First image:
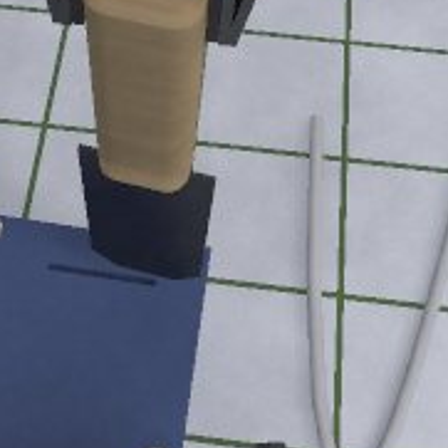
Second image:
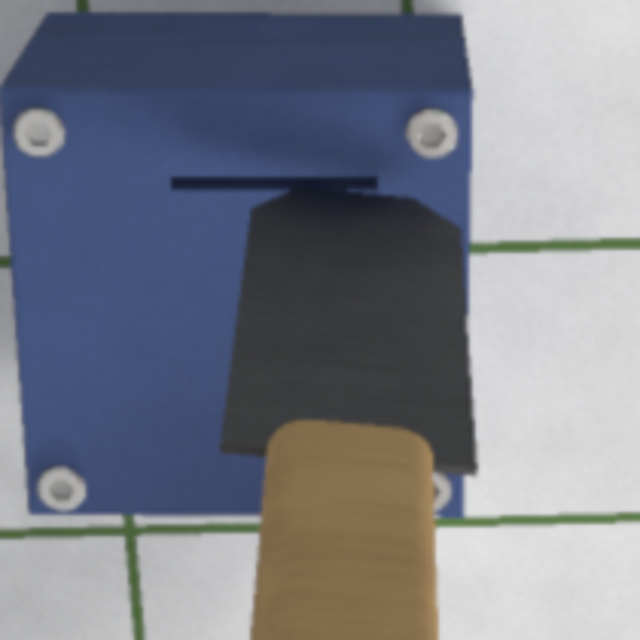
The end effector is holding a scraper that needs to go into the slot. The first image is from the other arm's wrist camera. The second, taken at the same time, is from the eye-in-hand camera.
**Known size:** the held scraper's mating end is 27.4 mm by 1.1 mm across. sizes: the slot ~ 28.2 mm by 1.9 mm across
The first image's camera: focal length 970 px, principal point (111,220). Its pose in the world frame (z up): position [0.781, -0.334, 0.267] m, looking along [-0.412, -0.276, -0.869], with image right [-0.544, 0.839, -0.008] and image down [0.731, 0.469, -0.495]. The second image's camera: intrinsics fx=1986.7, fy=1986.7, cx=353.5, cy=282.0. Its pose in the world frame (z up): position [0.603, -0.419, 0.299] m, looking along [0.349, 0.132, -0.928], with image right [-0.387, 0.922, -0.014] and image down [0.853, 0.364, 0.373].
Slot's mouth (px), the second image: (274,183)
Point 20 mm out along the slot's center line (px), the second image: (265,235)
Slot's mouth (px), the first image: (101,274)
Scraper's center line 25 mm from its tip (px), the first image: (146,235)
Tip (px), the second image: (356,193)
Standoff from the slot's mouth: 4.9 mm
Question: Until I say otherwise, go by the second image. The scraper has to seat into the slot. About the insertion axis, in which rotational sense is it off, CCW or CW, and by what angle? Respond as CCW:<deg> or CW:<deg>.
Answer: CW:6
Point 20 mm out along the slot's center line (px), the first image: (100,237)
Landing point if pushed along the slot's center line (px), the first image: (145,280)
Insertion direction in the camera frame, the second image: [0.01, -0.37, 0.93]
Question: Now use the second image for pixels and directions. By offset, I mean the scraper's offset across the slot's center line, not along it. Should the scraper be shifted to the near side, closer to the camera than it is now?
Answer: No
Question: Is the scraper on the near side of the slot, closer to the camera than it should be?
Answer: Yes
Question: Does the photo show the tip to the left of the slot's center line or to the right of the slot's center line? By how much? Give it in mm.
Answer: 11.2 mm right
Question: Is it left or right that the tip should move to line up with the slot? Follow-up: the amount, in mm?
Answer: 11.2 mm left
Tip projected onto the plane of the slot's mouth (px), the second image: (357,181)
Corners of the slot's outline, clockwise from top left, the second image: (170,176), (377,176), (377,190), (170,189)
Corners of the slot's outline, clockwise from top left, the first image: (48,262), (156,279), (155,286), (47,269)
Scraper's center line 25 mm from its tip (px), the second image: (353,285)
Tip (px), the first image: (145,271)
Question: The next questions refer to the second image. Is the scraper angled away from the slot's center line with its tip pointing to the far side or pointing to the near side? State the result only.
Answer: Near side
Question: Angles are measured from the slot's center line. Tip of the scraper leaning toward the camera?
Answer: Yes
